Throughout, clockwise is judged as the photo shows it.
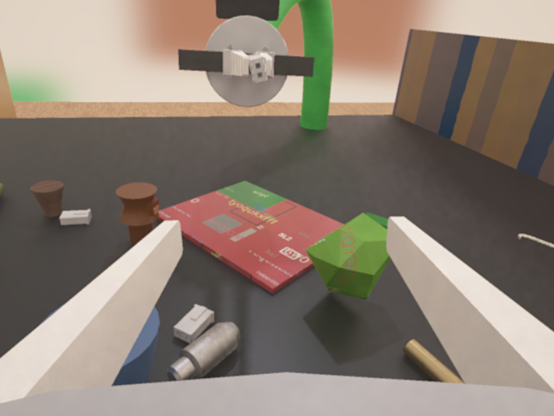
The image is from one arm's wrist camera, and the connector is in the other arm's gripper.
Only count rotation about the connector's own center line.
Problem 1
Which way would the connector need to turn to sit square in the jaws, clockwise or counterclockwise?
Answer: Clockwise
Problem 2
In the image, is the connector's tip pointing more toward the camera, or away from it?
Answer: Toward
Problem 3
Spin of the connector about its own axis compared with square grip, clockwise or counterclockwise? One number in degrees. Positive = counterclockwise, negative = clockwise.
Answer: 15
